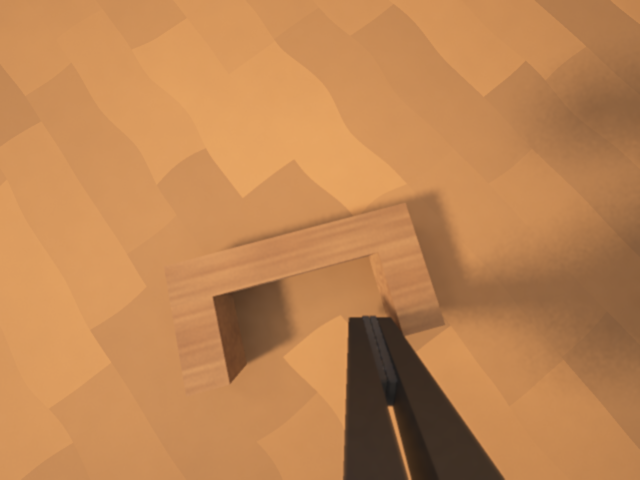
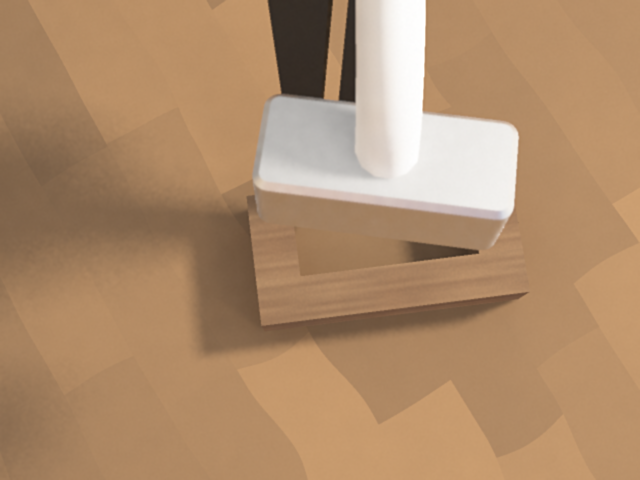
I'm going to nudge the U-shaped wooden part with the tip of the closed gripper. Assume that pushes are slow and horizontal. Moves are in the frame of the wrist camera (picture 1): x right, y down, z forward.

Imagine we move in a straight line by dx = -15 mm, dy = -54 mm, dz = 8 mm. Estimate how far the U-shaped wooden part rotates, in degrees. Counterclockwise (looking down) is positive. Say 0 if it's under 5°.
35

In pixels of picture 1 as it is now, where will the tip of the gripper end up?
(325, 180)

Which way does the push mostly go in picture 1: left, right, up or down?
up
